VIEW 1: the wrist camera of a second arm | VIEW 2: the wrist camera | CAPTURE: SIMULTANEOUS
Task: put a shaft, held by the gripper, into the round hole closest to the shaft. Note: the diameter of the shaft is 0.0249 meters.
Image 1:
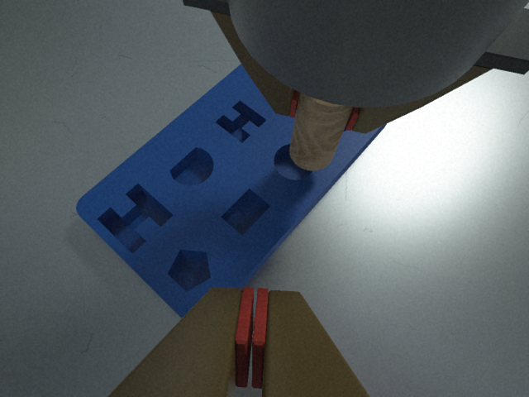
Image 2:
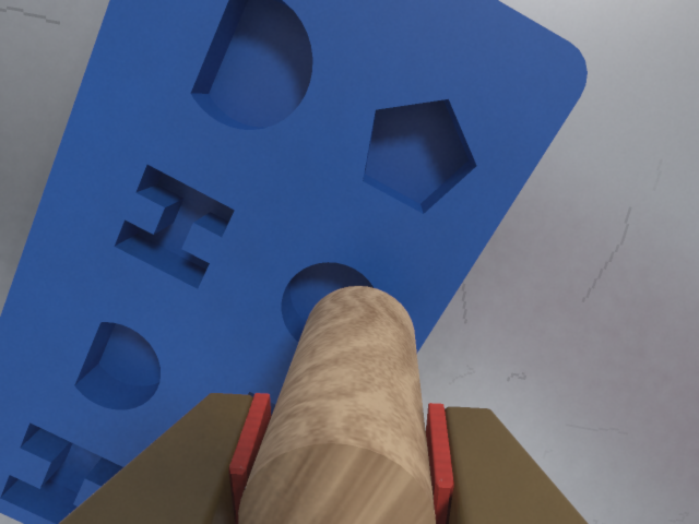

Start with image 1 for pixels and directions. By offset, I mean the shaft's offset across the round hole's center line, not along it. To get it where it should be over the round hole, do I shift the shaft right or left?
left
